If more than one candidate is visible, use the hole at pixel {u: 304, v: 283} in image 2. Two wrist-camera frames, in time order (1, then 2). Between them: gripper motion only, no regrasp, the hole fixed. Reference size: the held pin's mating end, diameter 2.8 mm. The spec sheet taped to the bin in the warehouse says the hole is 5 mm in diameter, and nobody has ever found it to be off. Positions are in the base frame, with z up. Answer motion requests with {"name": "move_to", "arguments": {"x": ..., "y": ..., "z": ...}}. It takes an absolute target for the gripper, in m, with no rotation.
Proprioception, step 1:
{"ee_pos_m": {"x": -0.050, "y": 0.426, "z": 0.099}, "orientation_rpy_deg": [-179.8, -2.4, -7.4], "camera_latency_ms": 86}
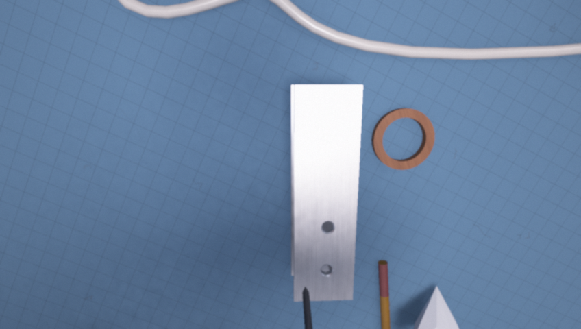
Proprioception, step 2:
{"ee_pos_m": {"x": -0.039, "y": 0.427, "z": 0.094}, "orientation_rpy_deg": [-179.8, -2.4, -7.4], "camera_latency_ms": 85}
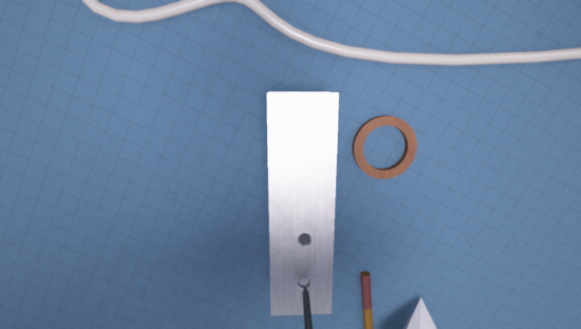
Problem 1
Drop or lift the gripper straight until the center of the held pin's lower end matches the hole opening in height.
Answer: {"name": "move_to", "arguments": {"x": -0.039, "y": 0.427, "z": 0.092}}

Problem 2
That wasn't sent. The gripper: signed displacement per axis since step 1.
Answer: {"x": 0.011, "y": 0.001, "z": -0.005}

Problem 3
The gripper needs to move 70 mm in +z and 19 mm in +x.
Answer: {"name": "move_to", "arguments": {"x": -0.020, "y": 0.427, "z": 0.164}}
